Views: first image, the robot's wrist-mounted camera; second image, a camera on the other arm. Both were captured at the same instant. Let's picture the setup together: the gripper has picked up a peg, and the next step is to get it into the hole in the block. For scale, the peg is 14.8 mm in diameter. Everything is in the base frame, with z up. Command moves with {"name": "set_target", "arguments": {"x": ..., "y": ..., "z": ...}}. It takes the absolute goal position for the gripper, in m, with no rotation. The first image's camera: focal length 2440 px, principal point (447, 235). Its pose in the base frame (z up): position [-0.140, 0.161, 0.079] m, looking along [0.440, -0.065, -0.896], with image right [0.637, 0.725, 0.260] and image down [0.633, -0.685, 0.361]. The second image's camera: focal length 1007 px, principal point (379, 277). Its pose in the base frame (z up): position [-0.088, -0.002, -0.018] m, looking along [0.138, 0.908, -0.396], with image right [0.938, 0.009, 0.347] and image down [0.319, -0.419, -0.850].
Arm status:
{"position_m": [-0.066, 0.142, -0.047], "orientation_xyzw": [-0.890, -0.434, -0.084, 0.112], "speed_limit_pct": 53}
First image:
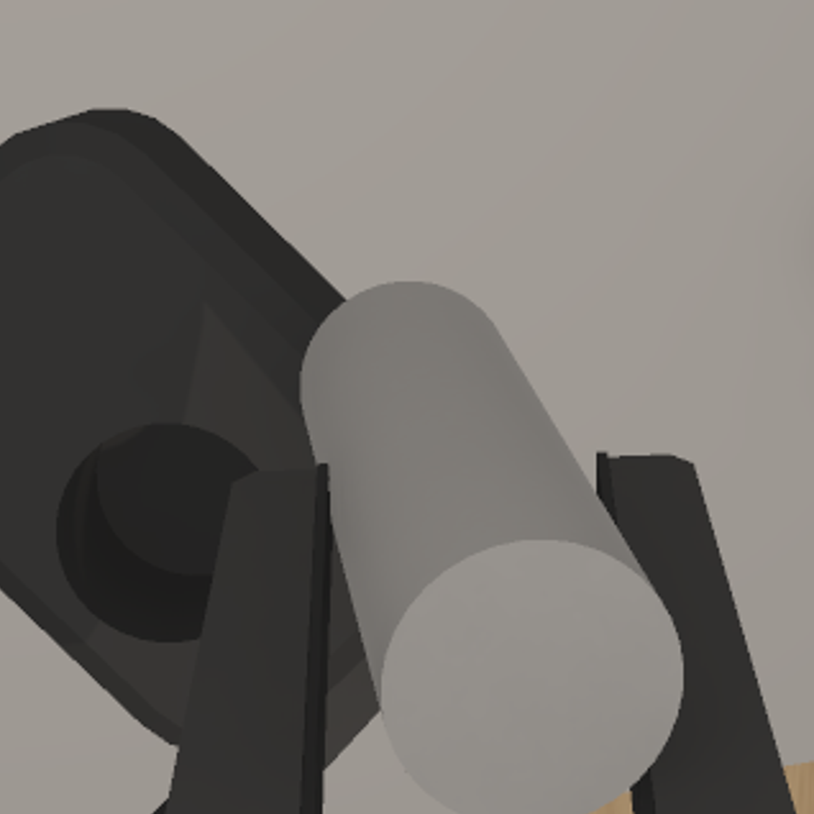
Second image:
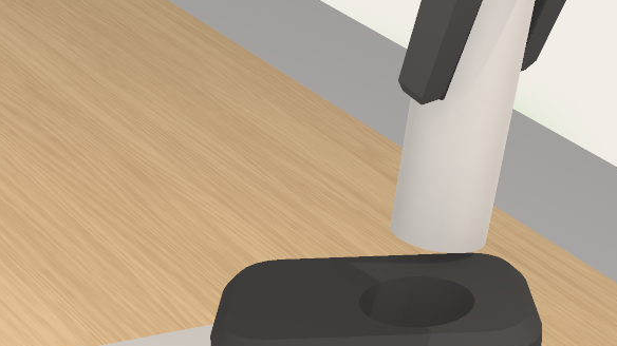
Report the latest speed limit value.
53%
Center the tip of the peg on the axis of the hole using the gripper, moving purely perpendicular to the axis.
{"name": "set_target", "arguments": {"x": -0.069, "y": 0.122, "z": -0.048}}
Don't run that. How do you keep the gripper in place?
{"name": "set_target", "arguments": {"x": -0.066, "y": 0.142, "z": -0.047}}
